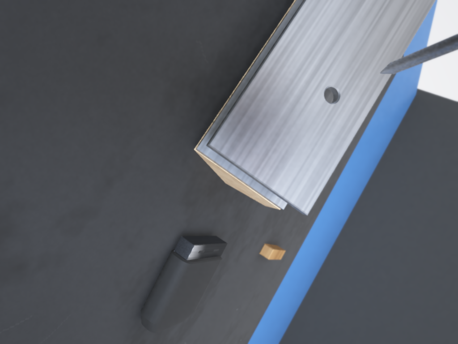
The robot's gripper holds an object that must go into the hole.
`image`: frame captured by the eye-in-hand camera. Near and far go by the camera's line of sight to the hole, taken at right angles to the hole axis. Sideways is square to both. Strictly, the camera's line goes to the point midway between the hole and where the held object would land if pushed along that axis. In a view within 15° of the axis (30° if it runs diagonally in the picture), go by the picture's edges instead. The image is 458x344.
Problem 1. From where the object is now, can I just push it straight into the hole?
Yes. It's lined up and straight, so guide it straight in.
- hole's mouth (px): (332, 94)
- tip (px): (380, 72)
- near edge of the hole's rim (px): (325, 97)
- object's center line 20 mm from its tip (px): (438, 49)
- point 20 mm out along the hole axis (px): (367, 80)
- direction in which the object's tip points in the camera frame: [-0.26, 0.00, 0.97]
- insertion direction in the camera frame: [-0.27, 0.00, 0.96]
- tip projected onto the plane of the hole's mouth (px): (330, 92)
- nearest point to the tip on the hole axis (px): (382, 75)
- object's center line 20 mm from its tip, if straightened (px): (438, 49)
